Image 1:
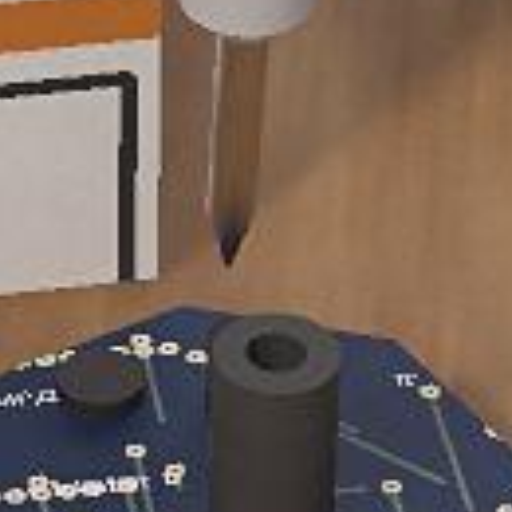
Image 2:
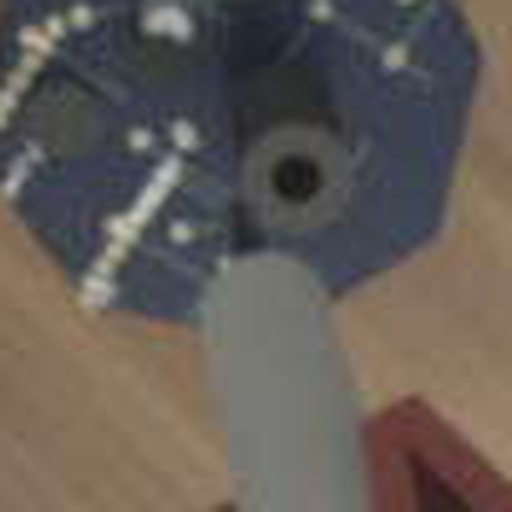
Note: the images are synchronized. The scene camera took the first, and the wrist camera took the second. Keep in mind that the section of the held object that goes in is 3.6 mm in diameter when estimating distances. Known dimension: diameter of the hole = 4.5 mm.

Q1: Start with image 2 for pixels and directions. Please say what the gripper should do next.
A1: Shift the held object 5.2 mm right and 1.2 mm farther from the camera. Then push it straight in.
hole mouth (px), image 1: [276, 352]
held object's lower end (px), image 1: [228, 264]
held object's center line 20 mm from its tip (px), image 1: [242, 48]
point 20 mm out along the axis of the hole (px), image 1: [283, 137]
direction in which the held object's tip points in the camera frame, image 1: [0.05, 0.81, 0.59]
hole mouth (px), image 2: [296, 179]
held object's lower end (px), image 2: [236, 200]
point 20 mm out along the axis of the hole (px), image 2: [317, 269]
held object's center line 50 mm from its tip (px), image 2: [303, 464]
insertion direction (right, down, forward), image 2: [-0.01, -0.43, 0.90]
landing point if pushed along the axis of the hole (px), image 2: [232, 178]
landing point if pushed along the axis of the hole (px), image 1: [226, 318]
